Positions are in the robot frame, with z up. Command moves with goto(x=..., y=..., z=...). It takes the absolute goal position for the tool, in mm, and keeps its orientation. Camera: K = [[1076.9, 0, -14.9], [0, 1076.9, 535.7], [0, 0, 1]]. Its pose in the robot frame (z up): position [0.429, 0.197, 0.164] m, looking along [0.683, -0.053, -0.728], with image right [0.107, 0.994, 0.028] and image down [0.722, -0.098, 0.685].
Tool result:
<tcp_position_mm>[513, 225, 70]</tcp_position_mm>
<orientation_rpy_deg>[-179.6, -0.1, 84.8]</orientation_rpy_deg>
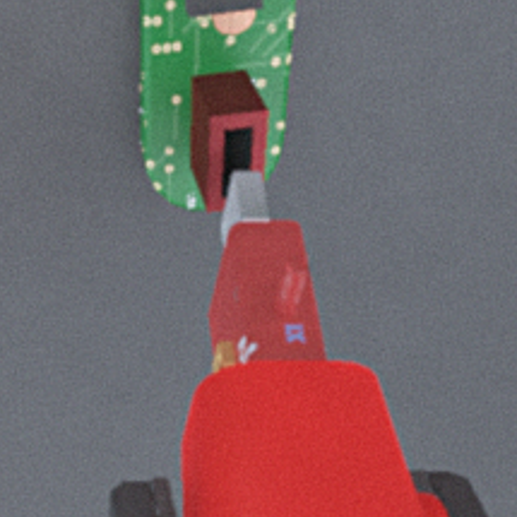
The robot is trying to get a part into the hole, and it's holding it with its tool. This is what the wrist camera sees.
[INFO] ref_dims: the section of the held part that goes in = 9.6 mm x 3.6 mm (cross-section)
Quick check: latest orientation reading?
[-179.6, -0.1, 84.8]
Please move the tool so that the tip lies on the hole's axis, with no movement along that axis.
goto(x=511, y=226, z=70)
